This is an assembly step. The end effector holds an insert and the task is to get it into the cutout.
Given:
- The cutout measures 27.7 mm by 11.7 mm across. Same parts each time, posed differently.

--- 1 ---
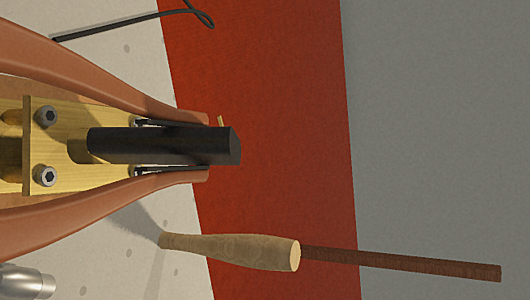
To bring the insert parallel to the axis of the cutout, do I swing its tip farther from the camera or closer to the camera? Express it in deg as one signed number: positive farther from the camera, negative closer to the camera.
19
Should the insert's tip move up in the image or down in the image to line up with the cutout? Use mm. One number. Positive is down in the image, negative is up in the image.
0
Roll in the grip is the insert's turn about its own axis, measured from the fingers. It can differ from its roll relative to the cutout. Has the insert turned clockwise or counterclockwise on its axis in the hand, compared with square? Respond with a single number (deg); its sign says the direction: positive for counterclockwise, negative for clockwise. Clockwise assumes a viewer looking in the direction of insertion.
-11
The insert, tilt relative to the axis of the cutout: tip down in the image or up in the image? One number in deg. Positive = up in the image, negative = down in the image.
0
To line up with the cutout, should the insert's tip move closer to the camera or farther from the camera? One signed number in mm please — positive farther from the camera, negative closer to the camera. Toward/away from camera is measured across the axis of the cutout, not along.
2
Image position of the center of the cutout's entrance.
[99, 146]
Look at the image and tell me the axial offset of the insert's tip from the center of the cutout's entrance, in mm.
4

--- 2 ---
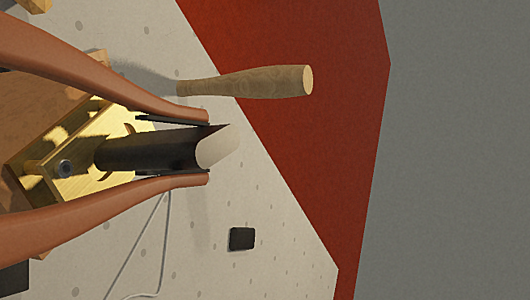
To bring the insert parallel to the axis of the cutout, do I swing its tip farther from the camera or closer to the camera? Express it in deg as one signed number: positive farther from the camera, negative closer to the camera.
-4
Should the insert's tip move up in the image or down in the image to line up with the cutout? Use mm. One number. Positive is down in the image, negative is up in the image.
0
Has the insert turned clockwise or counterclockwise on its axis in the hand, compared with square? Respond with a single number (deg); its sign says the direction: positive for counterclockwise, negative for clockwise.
20
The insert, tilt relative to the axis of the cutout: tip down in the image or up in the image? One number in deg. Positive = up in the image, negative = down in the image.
-3
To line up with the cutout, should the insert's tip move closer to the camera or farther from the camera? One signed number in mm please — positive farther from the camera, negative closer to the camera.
0
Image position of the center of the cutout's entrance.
[113, 151]
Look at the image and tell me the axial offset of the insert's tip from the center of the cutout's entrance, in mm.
3

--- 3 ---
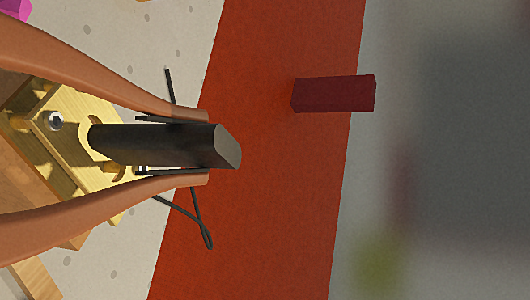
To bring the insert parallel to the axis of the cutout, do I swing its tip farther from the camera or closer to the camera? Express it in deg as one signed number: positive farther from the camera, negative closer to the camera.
6
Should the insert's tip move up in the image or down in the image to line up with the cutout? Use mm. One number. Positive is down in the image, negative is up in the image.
2
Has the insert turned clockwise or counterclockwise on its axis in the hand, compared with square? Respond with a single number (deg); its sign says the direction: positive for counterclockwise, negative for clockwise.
-19
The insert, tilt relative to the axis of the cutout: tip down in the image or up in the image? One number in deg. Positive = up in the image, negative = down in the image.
0
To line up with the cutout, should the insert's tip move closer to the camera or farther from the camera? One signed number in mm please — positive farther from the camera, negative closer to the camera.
-1
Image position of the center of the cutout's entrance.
[104, 149]
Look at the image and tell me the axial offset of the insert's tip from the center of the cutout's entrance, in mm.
1

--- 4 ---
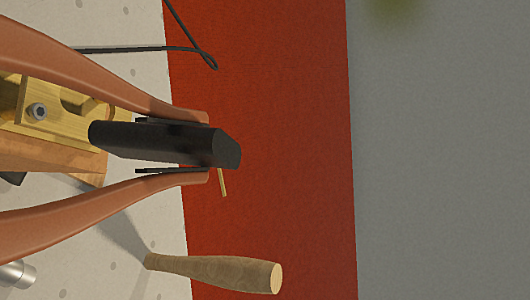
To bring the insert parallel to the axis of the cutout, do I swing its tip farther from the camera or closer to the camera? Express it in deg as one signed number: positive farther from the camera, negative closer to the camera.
6
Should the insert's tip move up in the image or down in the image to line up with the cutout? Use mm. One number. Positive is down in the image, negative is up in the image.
-13
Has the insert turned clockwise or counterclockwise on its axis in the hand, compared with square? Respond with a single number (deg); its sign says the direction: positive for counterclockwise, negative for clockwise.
-14
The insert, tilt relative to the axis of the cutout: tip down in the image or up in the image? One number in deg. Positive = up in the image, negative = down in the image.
6
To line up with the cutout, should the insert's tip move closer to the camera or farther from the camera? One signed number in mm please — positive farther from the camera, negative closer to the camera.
9
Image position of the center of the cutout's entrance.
[89, 103]
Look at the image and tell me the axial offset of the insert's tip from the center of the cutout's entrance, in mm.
18

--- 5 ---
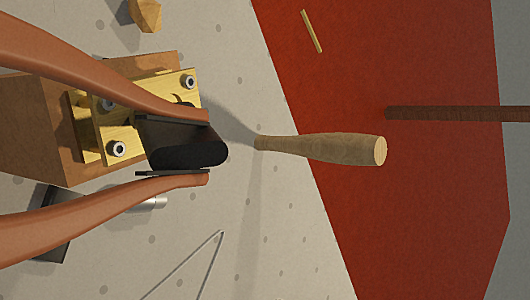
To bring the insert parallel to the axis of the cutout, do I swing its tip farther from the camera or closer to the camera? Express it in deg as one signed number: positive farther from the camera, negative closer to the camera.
-29
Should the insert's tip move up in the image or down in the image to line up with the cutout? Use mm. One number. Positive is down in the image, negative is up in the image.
-1
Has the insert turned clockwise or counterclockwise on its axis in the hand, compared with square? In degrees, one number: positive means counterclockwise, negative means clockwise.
8
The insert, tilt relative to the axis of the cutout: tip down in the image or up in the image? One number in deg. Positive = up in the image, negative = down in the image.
17
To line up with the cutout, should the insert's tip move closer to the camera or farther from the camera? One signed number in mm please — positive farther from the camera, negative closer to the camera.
2
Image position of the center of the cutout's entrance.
[157, 111]
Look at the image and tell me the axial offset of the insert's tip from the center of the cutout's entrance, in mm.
7

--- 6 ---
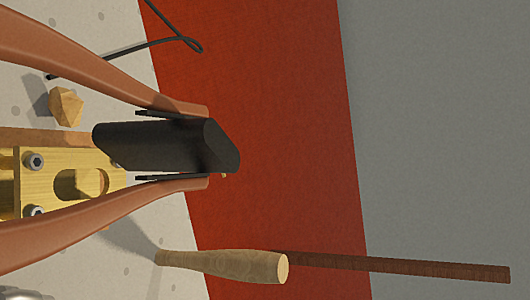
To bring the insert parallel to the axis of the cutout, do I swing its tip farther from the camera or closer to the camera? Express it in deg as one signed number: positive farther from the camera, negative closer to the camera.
0
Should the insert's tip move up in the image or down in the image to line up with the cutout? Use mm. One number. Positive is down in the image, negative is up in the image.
13
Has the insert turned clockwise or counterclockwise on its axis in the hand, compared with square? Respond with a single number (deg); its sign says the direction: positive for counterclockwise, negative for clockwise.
-30
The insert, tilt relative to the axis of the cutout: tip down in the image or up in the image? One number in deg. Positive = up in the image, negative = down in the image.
2
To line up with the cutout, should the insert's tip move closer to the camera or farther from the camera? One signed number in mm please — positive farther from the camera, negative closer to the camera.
4
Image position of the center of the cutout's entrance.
[83, 184]
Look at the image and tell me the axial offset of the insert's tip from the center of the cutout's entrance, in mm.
20

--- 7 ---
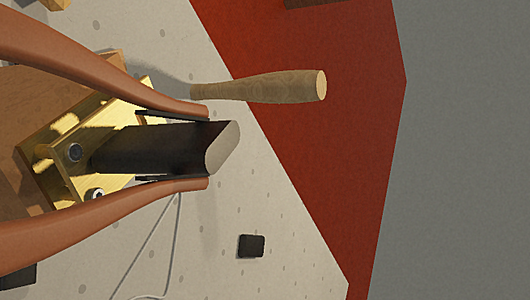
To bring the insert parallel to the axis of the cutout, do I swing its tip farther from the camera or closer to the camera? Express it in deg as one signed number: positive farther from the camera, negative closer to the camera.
3
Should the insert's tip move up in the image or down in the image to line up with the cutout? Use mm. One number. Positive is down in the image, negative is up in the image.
-3
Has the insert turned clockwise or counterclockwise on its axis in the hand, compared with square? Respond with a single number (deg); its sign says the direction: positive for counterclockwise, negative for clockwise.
31
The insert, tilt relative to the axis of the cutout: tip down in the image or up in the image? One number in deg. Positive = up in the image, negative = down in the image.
-2
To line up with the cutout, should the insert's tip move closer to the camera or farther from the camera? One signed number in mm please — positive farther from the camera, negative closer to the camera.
5
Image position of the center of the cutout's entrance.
[124, 139]
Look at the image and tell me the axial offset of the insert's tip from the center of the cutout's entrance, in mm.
1

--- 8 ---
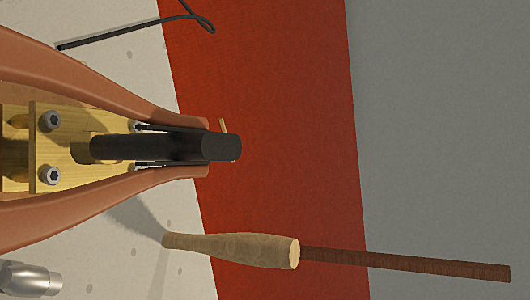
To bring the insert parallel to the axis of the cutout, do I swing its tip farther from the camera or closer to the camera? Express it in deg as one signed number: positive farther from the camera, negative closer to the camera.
0
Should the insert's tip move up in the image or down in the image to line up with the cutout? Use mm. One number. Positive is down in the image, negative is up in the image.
0
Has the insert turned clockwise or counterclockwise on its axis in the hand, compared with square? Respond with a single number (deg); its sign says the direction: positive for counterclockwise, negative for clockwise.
0
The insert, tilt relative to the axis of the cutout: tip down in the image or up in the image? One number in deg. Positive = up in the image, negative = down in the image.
0
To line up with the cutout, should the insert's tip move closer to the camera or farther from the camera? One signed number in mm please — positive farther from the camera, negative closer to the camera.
0
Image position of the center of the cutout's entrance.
[100, 148]
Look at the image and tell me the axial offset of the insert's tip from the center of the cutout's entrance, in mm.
7
